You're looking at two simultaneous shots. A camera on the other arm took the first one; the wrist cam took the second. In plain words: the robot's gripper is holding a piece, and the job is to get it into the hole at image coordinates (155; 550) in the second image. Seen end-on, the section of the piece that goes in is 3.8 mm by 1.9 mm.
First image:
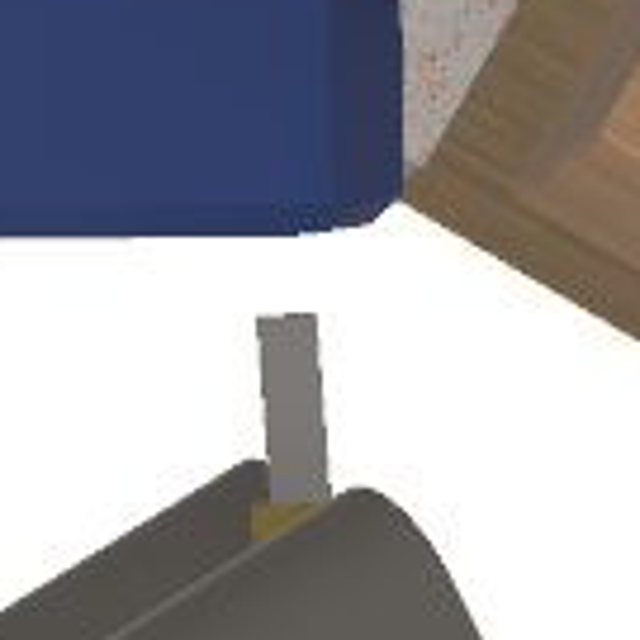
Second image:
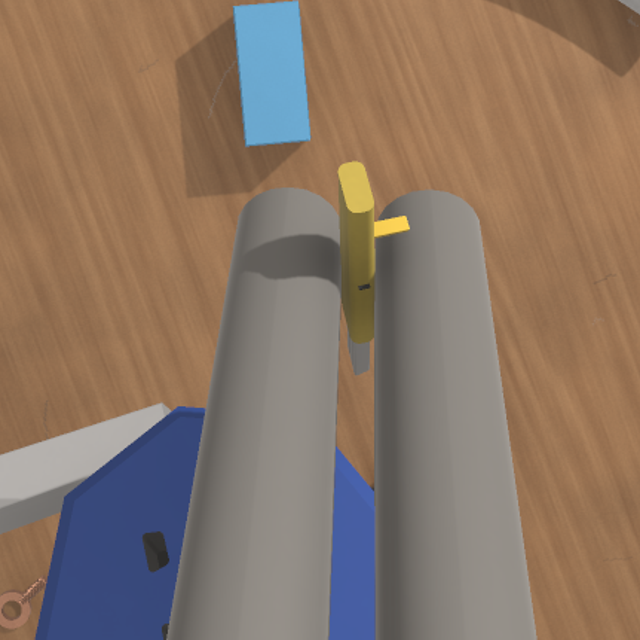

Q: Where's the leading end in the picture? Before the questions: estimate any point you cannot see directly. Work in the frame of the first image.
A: (283,315)

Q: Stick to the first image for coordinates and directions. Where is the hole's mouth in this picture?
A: (128,228)

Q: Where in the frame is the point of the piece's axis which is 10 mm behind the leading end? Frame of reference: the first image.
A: (296,479)

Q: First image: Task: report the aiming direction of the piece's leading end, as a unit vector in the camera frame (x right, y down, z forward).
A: [-0.07, -1.00, 0.06]

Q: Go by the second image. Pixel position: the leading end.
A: (359,359)

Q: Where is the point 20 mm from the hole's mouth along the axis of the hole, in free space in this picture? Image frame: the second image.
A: (124,512)

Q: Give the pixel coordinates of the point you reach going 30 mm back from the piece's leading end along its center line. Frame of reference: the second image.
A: (356,232)

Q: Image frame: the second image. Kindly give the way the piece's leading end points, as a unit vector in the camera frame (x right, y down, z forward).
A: [0.01, 0.58, 0.82]

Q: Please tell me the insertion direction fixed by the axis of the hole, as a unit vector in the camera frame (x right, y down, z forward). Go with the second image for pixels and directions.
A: [0.00, 0.52, 0.85]

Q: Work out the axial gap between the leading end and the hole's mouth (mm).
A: 6.4 mm

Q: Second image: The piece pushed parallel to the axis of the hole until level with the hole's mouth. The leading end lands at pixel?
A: (358,377)

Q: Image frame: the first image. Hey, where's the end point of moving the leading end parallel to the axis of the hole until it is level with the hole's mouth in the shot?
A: (282,210)

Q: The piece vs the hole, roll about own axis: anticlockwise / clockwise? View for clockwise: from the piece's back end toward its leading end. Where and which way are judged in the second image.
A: clockwise

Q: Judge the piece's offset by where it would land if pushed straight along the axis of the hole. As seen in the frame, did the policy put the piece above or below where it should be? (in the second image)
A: Above

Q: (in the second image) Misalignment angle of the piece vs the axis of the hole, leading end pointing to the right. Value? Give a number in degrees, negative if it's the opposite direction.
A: 1

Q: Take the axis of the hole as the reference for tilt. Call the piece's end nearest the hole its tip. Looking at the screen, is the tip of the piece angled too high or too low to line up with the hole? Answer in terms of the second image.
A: Too low

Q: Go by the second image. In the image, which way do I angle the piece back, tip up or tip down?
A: Tip up

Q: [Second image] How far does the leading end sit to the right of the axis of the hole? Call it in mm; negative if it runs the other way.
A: 22.5

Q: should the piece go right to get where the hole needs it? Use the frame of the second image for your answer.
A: no
